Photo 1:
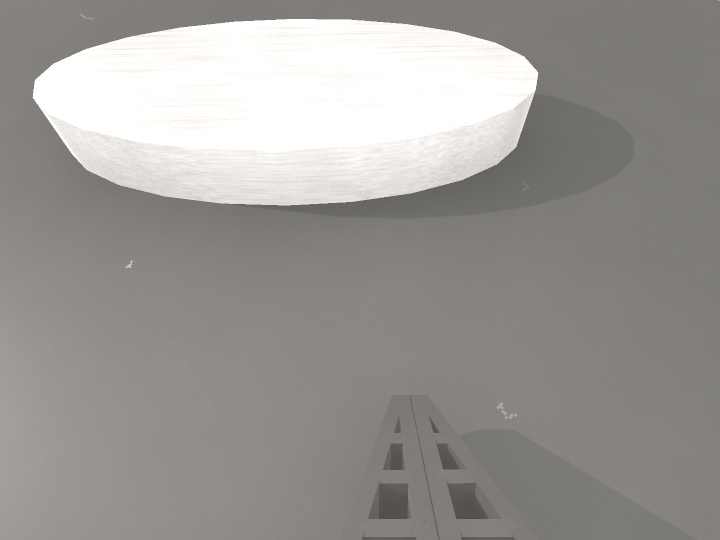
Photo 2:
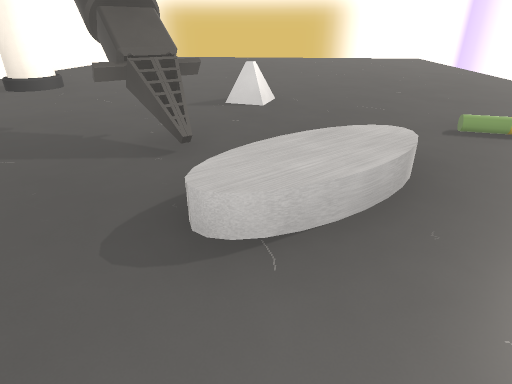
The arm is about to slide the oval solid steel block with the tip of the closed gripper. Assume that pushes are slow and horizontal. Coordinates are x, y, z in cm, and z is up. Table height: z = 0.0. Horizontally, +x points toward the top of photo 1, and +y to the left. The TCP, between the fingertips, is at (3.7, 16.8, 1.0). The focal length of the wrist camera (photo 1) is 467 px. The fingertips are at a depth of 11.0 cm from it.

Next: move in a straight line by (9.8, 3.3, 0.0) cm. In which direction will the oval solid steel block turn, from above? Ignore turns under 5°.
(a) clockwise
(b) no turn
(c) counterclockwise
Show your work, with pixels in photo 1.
The push goes from (409, 410) to (300, 133).
In photo 1, it goes mostly up.
The center of mass is at (290, 106). Projected to the push's height, it's at (290, 111).
The push's line passes through the center of mass.
Pushing up, through the center of mass, slides it with almost no turn.
Answer: b
